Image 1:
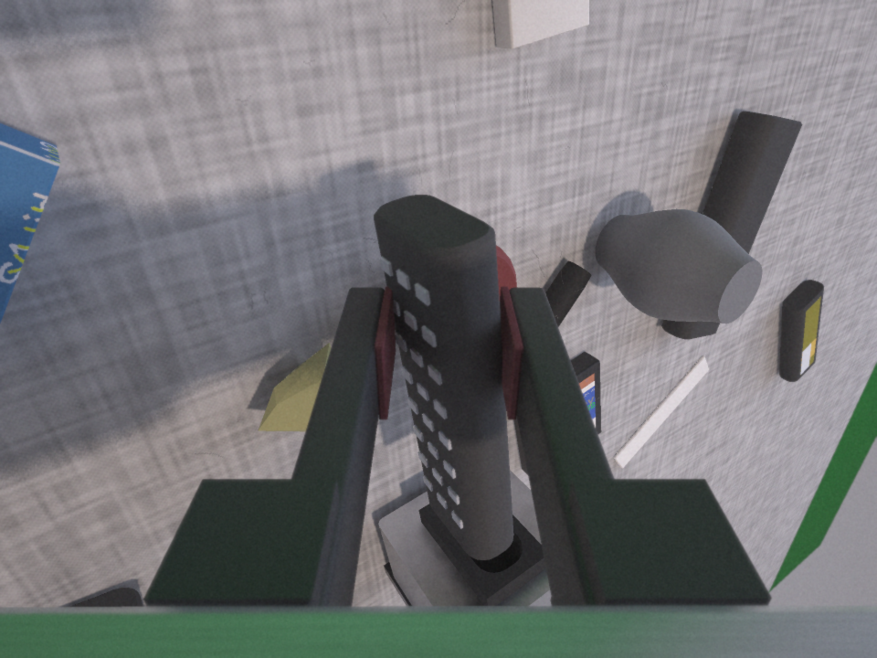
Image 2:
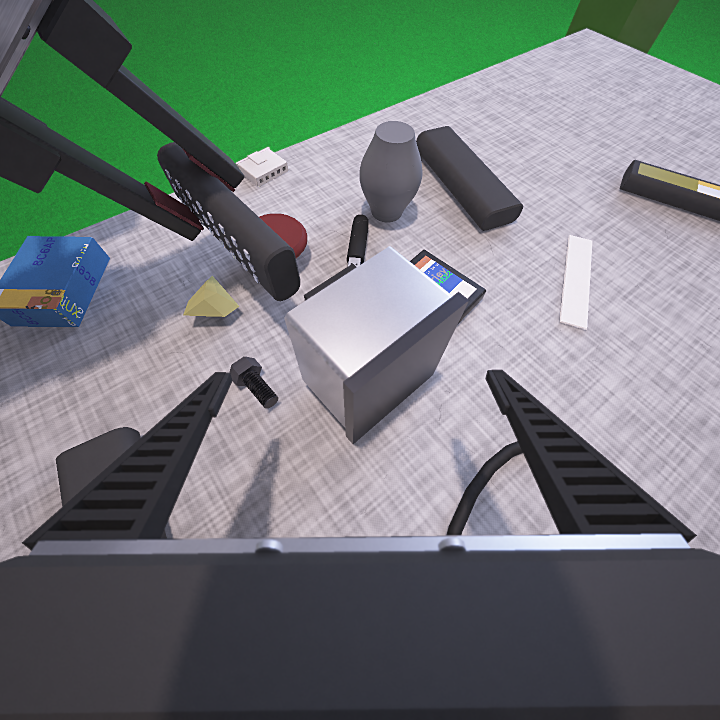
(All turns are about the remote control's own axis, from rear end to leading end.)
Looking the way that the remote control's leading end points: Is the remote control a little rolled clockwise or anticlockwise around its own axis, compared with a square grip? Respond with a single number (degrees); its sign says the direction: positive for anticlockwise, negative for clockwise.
31.8
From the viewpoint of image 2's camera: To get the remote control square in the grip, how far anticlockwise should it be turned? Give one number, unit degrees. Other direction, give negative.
31.8
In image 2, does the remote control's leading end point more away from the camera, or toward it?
Toward
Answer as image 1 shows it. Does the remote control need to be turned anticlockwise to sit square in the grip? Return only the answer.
No
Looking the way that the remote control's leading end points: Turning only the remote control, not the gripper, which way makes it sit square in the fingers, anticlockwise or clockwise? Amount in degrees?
Clockwise, 31.8°
